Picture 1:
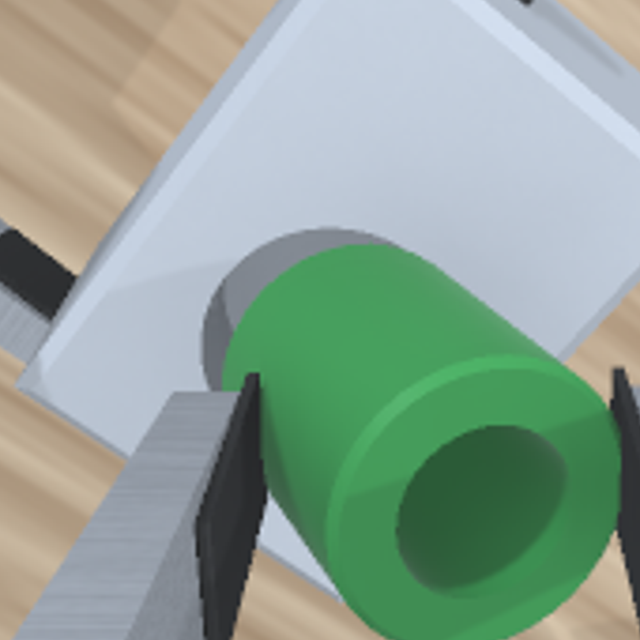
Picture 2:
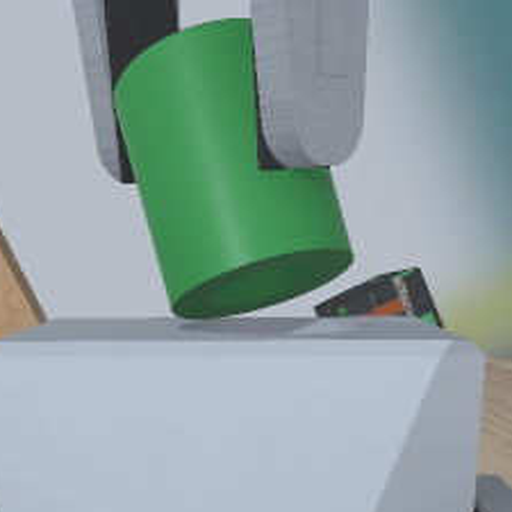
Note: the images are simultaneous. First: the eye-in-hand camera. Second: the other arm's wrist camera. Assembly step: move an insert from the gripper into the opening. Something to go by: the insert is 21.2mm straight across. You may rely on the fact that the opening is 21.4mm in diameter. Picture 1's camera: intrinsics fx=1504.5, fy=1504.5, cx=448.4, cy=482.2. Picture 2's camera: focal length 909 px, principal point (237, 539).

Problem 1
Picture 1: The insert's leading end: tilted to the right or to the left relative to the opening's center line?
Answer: left

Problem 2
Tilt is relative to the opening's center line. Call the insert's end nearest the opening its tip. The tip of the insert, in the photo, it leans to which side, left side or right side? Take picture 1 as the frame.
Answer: left

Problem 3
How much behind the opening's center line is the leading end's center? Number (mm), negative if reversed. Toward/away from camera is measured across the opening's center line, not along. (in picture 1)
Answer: -0.4

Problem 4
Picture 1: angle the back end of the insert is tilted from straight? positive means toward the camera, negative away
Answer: +5°

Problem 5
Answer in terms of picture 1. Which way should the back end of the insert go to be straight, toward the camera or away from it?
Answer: Away from the camera, by 5°.

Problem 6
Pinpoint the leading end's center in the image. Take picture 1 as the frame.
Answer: (354, 376)

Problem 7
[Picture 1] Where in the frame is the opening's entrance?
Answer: (334, 356)

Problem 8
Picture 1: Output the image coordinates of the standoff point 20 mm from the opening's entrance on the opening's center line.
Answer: (316, 472)

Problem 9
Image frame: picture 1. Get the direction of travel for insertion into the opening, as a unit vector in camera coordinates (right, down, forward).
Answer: [-0.01, -0.47, 0.88]

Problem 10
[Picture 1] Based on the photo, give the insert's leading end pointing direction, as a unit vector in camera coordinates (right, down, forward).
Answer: [-0.39, -0.41, 0.82]

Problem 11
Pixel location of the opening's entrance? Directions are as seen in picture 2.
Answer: (273, 325)

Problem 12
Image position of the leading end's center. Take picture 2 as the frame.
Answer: (262, 286)

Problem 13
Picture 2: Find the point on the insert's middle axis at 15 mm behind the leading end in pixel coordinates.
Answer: (227, 157)

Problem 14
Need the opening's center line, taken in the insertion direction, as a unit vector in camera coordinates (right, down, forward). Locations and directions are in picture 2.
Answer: [0.01, 0.95, 0.31]

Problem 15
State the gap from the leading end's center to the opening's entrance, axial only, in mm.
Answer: 4.2

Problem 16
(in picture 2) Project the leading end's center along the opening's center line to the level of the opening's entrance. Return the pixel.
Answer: (262, 324)

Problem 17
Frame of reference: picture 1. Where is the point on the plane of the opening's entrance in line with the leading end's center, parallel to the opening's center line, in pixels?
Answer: (357, 354)
